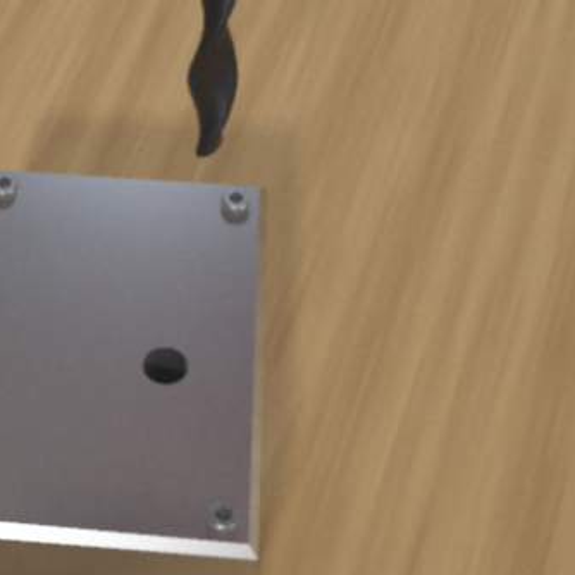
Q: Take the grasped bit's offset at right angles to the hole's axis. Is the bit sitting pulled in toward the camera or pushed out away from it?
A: Pulled in toward the camera, 2.4 mm.
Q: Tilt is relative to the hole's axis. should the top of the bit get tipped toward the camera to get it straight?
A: yes
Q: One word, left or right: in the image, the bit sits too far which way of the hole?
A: right
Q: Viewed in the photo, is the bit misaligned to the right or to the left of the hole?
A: Right
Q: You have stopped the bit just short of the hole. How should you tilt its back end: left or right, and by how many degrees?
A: Right, 3.4°
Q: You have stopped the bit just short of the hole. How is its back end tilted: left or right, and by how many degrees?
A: Left, 3.4°
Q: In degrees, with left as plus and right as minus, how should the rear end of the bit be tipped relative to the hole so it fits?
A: -3.4°
